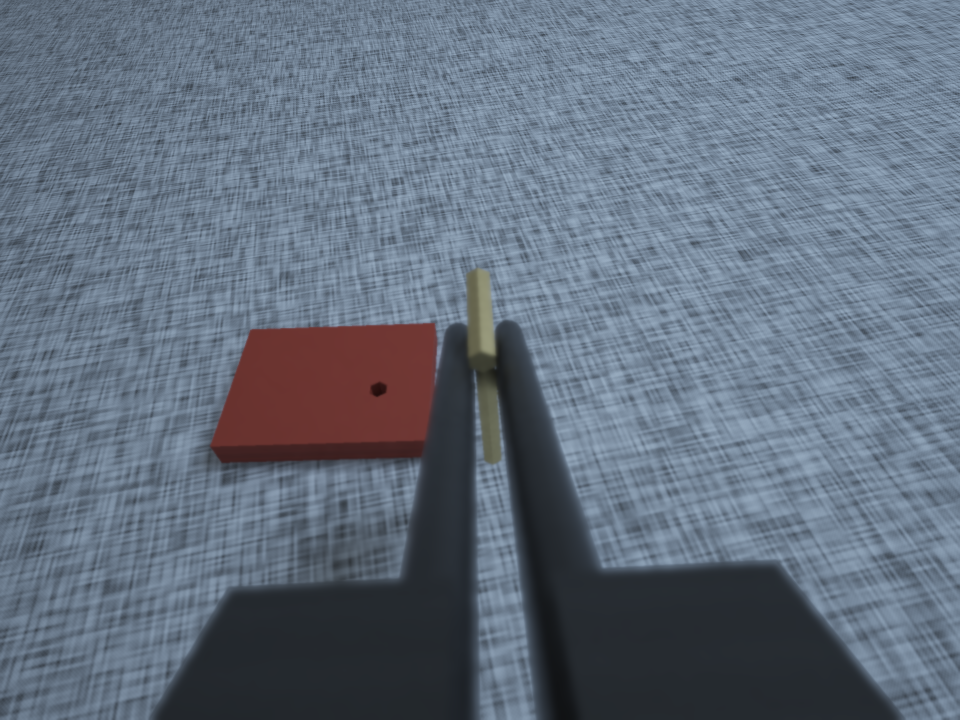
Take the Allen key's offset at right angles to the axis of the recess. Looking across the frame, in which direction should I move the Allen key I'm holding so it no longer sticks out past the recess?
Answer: To the left.
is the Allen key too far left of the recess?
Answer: no
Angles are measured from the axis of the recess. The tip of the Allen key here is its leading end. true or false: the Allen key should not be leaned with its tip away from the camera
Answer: false
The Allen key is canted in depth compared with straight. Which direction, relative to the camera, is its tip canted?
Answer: Toward the camera
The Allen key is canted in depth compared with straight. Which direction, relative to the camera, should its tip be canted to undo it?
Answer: Away from the camera
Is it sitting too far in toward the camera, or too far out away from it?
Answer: Too far in toward the camera
